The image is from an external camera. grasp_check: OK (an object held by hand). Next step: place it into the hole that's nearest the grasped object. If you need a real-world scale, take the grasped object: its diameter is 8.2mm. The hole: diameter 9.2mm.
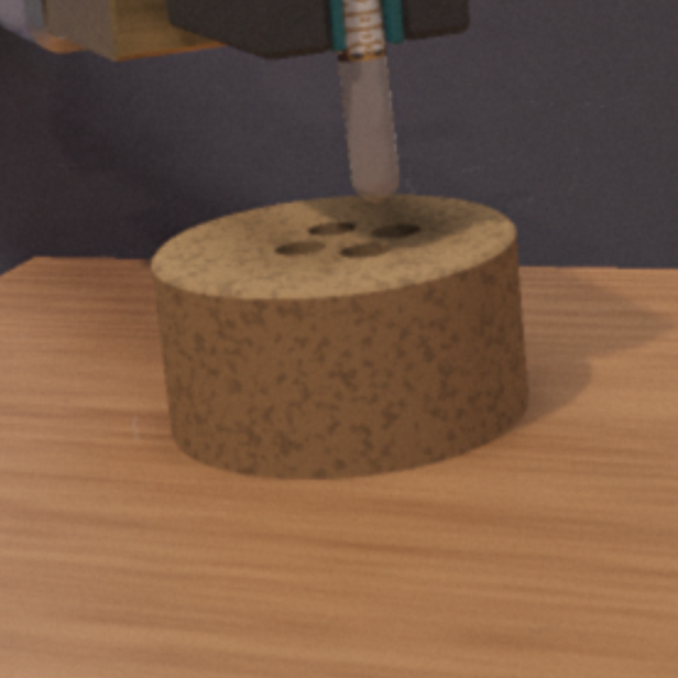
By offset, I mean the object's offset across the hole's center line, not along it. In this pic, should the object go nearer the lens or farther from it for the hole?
Farther

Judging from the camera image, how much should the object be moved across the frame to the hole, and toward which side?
3.1 mm toward the left
